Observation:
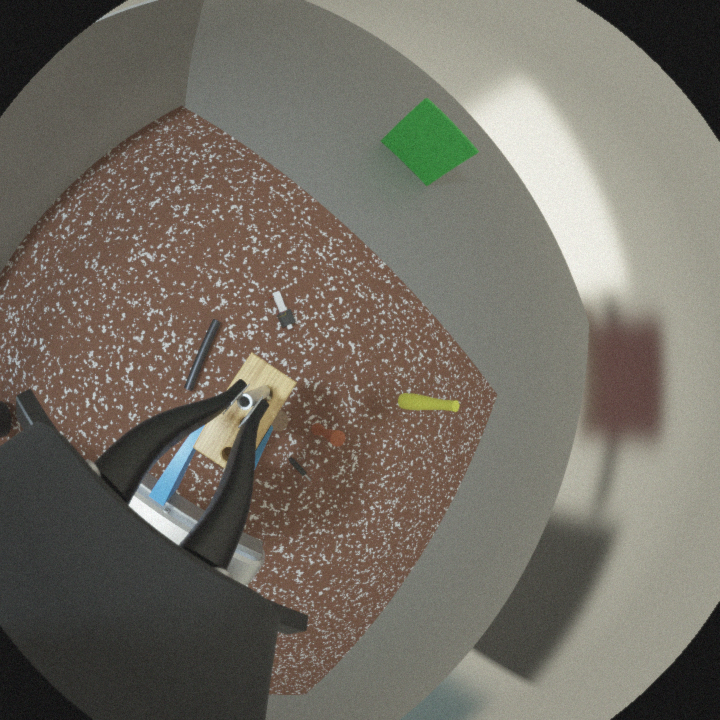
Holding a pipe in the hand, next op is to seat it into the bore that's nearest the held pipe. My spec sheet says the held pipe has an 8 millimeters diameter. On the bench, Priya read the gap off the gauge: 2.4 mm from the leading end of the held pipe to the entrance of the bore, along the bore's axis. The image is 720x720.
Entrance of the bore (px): [265, 393]
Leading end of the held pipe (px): [264, 391]
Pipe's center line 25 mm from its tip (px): [256, 395]
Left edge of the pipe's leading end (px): [258, 390]
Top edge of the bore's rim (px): [265, 386]
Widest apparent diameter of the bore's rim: 15 px
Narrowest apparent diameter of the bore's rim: 15 px
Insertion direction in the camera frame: [-0.33, 0.14, 0.93]
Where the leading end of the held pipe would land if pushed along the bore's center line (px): [264, 391]

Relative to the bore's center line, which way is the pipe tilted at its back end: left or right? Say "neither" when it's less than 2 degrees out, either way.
Left

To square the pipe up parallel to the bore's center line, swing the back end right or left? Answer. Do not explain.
Right

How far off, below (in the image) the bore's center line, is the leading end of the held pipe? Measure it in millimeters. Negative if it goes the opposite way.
-1.6

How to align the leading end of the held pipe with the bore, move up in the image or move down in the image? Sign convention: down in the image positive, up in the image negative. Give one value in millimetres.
1.6

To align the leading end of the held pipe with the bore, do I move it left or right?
Right

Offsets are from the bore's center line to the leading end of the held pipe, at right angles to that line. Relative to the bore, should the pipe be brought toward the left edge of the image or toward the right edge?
It should be brought toward the right edge.

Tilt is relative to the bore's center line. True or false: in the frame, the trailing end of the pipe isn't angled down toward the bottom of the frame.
False

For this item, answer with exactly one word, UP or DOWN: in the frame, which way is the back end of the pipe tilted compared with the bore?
DOWN
